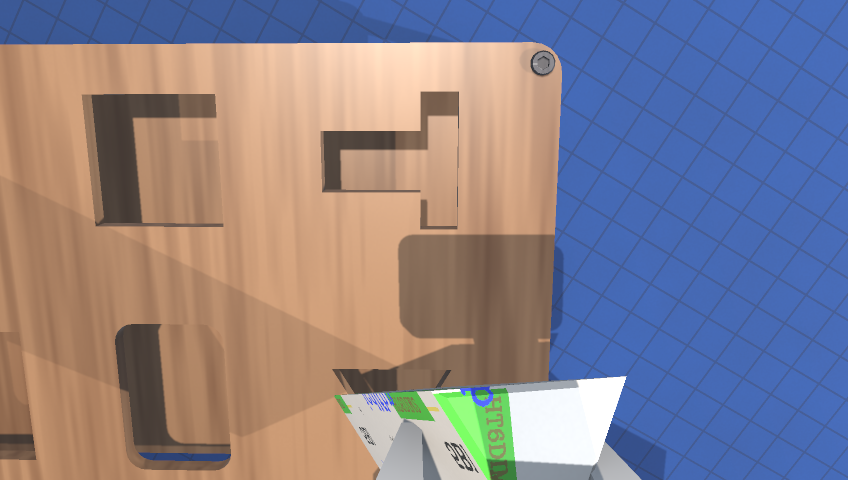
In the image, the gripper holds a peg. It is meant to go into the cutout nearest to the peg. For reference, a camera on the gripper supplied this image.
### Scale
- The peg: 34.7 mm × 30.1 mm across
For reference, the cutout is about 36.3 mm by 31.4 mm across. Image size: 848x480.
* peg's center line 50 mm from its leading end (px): [457, 436]
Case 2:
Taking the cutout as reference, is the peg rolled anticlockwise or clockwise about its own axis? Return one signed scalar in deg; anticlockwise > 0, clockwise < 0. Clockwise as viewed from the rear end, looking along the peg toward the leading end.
1
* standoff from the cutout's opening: 17.4 mm
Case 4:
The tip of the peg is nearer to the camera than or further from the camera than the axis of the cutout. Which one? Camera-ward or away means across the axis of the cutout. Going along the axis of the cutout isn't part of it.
nearer
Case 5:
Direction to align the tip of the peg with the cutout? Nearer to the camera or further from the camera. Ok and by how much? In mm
further, 0.8 mm
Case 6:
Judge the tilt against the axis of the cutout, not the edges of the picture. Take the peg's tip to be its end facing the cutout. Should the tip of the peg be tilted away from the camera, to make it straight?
No
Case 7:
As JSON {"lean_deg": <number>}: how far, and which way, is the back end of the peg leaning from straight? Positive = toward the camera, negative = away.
{"lean_deg": 28}
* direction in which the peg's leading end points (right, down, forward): [-0.28, 0.22, 0.93]
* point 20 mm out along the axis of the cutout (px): [387, 433]
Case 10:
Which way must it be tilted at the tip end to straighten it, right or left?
right
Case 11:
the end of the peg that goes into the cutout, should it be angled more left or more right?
right
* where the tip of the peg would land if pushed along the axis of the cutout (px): [398, 399]
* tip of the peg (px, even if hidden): [395, 427]
